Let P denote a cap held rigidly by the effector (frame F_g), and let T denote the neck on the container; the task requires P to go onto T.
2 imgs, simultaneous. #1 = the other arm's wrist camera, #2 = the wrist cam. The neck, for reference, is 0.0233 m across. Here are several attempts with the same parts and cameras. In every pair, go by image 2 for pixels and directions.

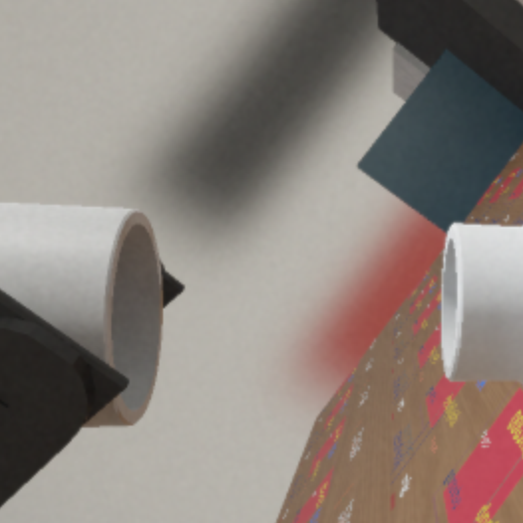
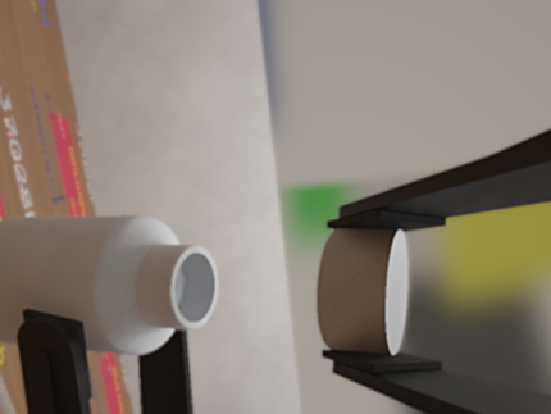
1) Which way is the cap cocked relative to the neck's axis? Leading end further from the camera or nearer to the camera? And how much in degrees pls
0.0 degrees

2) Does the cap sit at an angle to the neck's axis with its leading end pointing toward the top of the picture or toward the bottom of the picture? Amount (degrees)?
Up, 1.1 degrees

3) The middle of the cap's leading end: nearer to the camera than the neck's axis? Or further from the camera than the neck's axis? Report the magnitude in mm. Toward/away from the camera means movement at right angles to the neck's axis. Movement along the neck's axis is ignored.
Nearer, 3.5 mm

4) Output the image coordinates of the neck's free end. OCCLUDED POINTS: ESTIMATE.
(196, 287)

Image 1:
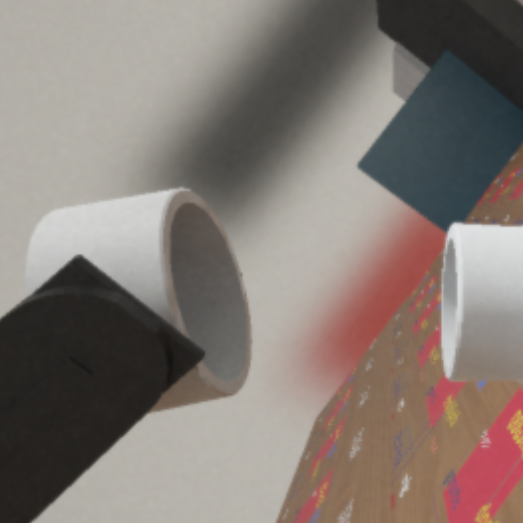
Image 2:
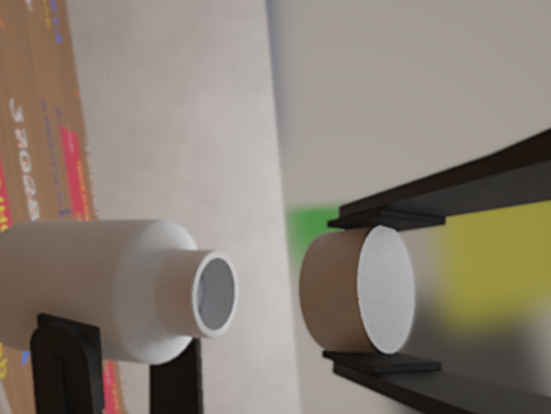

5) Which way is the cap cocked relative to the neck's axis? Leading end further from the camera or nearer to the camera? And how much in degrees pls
Further, 15.4 degrees

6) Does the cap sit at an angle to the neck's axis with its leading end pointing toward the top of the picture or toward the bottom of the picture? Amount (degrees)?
Down, 4.4 degrees

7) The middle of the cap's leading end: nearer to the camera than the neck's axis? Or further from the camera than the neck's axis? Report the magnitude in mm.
Further, 0.1 mm

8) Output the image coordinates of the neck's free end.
(217, 293)

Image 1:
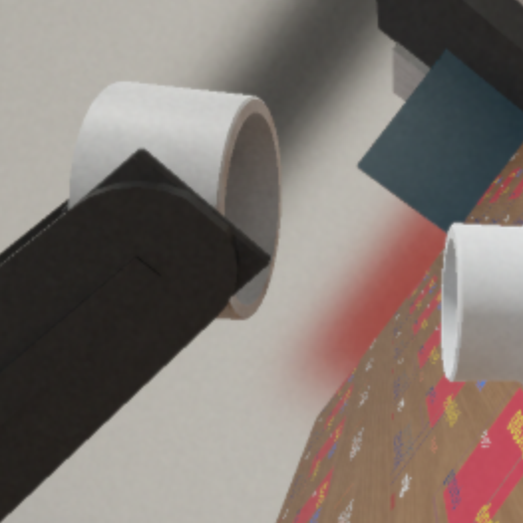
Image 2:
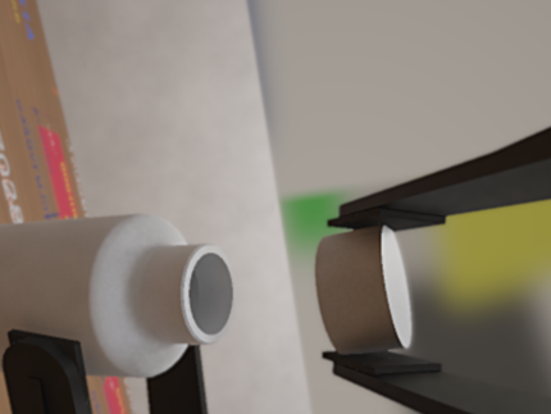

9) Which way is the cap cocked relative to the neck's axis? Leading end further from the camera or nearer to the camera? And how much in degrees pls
0.0 degrees

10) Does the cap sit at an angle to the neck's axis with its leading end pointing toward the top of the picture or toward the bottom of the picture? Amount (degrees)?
Down, 7.9 degrees

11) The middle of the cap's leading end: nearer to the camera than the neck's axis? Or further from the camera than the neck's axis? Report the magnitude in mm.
Further, 12.7 mm

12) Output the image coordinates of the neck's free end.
(212, 293)

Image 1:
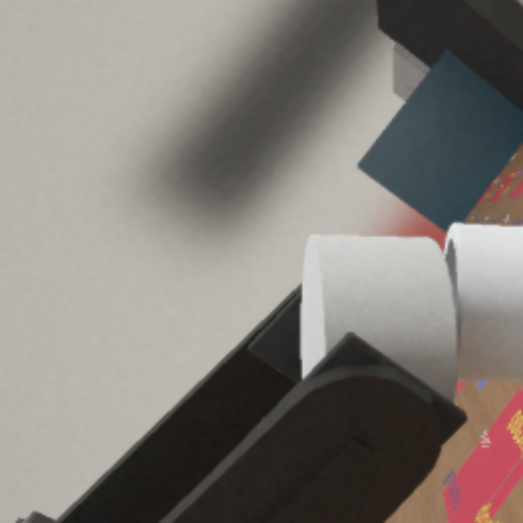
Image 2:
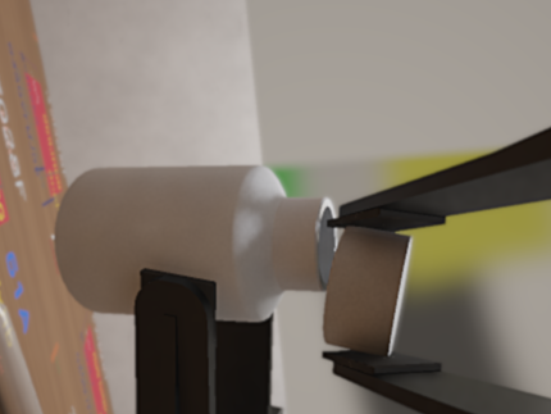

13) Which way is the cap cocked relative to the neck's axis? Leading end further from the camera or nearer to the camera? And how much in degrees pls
Nearer, 1.3 degrees

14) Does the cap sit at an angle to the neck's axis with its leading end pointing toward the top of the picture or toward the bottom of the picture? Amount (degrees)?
Up, 8.8 degrees

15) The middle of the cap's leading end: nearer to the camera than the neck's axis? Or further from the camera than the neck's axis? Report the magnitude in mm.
Nearer, 2.5 mm

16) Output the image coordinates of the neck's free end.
(327, 245)
